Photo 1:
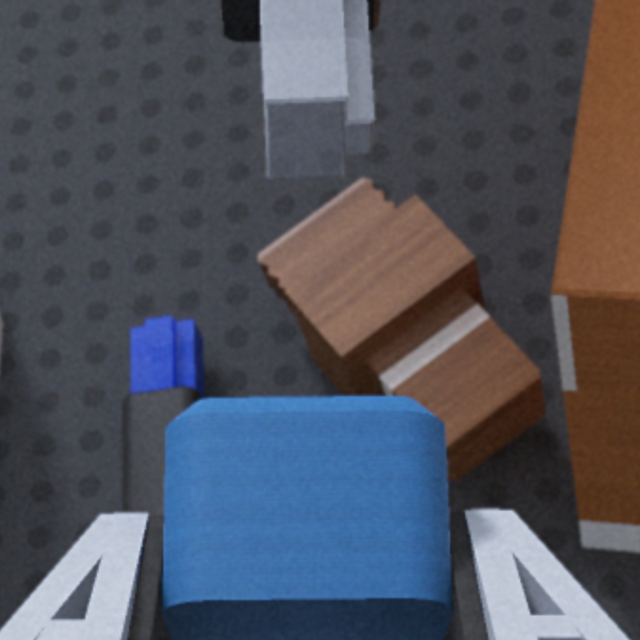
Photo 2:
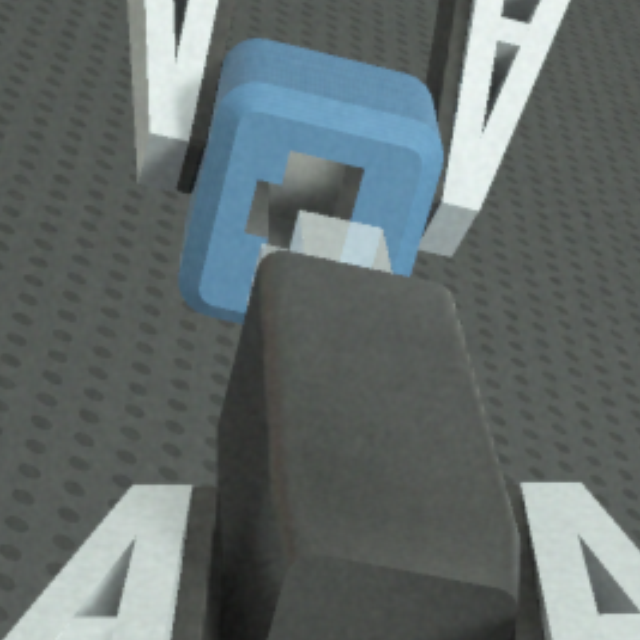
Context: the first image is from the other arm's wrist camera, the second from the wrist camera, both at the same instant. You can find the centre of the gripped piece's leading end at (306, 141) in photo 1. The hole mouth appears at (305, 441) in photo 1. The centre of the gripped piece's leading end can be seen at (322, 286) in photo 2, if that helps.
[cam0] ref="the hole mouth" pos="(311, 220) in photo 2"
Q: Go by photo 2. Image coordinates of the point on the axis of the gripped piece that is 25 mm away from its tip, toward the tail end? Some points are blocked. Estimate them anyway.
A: (341, 429)

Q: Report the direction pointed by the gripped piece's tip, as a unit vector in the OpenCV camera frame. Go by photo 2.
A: [-0.06, -0.48, 0.87]

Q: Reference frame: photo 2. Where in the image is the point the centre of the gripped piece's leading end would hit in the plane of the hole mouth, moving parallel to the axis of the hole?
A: (318, 179)

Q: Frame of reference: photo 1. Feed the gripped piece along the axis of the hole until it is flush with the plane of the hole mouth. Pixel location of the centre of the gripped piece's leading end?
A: (309, 422)

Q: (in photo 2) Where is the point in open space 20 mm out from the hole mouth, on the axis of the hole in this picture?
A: (314, 308)

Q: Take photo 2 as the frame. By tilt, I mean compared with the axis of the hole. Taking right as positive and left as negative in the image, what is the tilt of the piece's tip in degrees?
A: -2°

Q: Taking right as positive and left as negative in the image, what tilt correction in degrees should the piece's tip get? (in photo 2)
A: 2°

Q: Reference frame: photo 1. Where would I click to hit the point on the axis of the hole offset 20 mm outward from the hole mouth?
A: (302, 216)

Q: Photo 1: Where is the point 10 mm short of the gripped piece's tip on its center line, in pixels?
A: (300, 36)

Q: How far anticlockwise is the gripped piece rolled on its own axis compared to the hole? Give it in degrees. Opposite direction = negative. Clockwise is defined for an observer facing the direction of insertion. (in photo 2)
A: 0

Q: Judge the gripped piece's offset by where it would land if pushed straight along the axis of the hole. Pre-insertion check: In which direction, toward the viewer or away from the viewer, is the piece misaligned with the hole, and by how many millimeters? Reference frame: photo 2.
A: Toward the viewer, 3.9 mm

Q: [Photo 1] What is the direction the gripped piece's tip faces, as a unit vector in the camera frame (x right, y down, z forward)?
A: [0.04, 0.95, -0.30]
